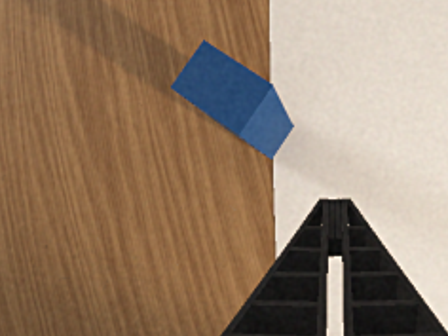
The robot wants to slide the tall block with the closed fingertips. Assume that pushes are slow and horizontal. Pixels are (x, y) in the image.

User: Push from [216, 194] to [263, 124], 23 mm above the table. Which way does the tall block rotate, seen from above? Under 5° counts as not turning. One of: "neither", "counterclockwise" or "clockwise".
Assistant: counterclockwise
